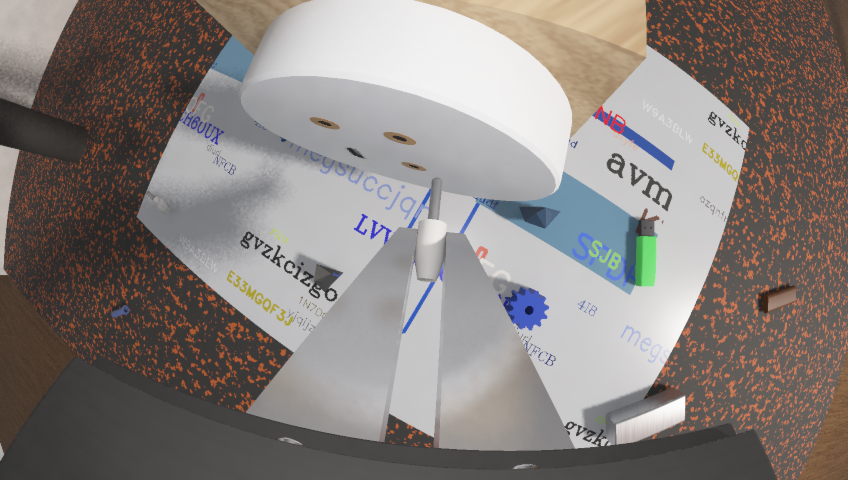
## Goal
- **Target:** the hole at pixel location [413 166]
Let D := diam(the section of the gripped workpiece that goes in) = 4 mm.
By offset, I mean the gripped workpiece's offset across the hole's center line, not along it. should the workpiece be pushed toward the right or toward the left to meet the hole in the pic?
toward the left

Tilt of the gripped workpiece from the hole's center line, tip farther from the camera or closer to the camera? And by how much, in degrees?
17° farther

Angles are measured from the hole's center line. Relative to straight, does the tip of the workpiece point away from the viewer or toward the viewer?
away

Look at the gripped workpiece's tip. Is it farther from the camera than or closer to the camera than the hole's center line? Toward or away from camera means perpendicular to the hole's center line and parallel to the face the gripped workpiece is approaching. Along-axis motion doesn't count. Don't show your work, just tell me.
closer

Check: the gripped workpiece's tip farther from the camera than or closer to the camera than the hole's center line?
closer

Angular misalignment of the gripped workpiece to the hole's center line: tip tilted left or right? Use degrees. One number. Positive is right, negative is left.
-8

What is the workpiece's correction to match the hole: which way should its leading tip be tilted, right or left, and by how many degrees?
Right, 8 degrees
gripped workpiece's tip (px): (437, 179)
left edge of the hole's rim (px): (408, 164)
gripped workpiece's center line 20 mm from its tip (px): (432, 229)
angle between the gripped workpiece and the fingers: 43°
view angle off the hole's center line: 78°
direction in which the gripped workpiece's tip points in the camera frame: [0.11, -0.95, 0.29]
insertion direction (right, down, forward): [0.27, -0.96, 0.01]
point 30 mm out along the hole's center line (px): (393, 238)
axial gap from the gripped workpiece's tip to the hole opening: 4.1 mm
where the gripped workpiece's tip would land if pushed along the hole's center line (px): (440, 169)
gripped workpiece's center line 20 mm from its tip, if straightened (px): (422, 230)
